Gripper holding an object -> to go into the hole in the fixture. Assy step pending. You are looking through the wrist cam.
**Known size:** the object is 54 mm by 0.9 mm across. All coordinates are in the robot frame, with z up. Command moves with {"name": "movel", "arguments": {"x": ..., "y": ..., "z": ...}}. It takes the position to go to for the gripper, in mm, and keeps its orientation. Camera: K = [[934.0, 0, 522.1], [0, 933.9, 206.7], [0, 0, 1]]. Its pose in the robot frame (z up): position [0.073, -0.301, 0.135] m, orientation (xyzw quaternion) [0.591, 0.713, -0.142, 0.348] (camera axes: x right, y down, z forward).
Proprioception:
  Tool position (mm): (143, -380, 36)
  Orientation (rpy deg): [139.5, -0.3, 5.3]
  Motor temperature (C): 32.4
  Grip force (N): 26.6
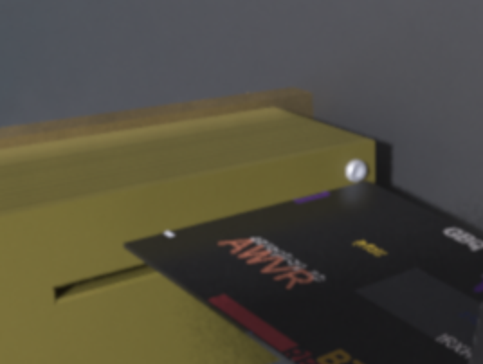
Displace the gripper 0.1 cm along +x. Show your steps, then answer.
Now at (143, -380, 36)
Move by (1, 0, 0)
x: 143 + 1 = 144
y: -380 + 0 = -380
z: 36 + 0 = 36
Answer: {"name": "movel", "arguments": {"x": 144, "y": -380, "z": 36}}
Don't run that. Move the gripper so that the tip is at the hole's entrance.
{"name": "movel", "arguments": {"x": 150, "y": -382, "z": 46}}
